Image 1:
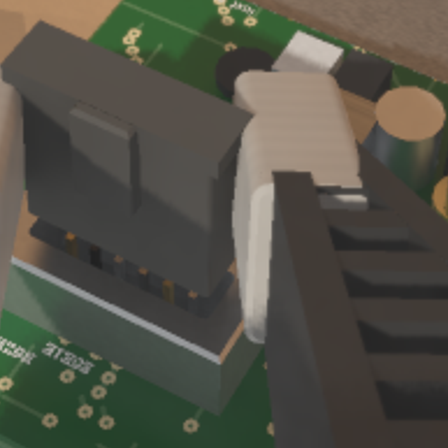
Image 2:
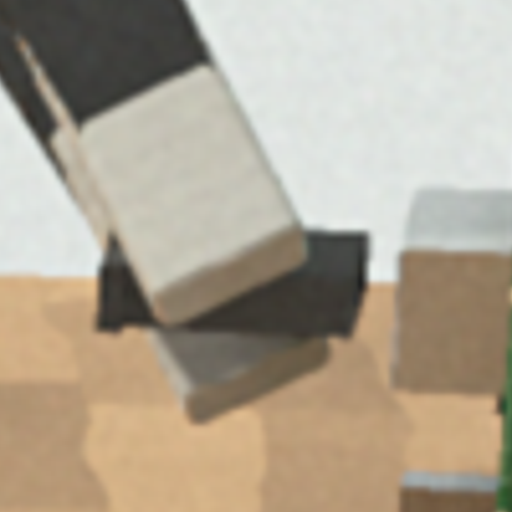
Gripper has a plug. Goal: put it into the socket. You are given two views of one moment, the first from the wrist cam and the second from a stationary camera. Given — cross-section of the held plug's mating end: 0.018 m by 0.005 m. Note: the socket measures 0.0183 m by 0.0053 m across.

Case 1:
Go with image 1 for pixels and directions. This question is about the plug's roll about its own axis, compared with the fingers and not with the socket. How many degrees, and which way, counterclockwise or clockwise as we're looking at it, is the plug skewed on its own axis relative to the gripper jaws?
30 degrees clockwise

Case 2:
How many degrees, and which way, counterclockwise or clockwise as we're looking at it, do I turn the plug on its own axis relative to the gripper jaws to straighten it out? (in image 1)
30 degrees counterclockwise
